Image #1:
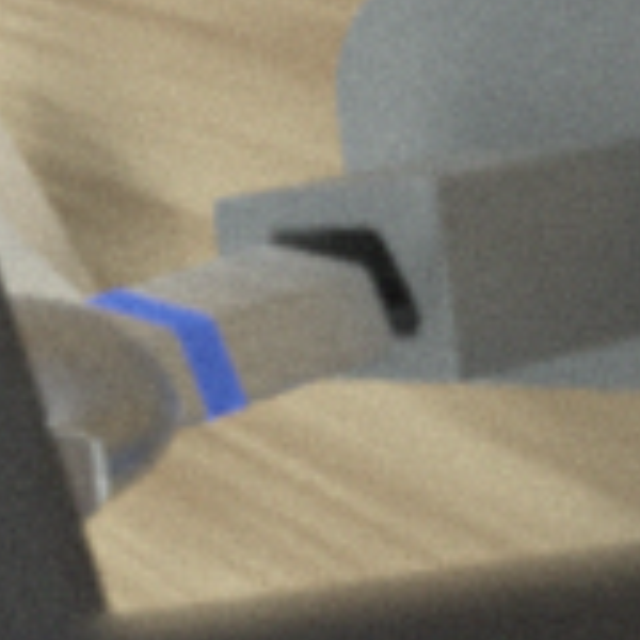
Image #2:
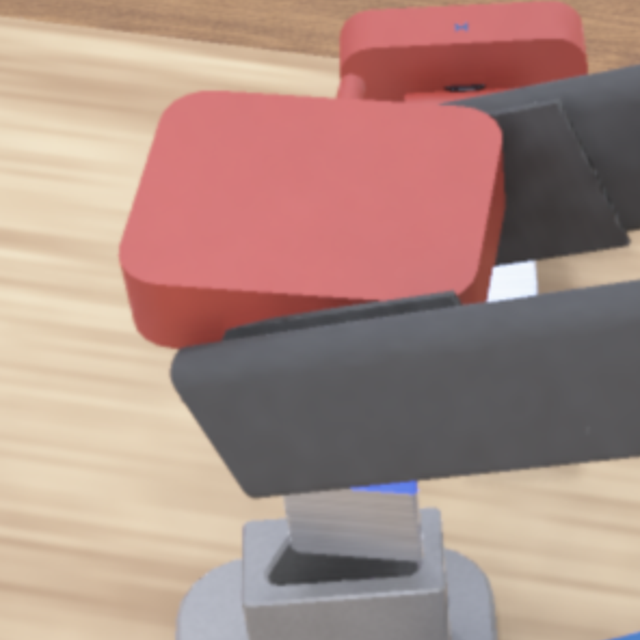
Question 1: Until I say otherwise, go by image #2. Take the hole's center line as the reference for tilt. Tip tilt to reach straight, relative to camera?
5° toward the camera.

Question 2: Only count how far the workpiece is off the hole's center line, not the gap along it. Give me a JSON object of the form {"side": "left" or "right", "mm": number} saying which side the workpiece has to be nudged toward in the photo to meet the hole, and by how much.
{"side": "left", "mm": 2.9}

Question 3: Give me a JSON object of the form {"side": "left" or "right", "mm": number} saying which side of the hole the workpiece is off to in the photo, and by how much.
{"side": "right", "mm": 2.9}

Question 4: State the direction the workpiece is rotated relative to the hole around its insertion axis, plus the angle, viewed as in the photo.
clockwise, 11°
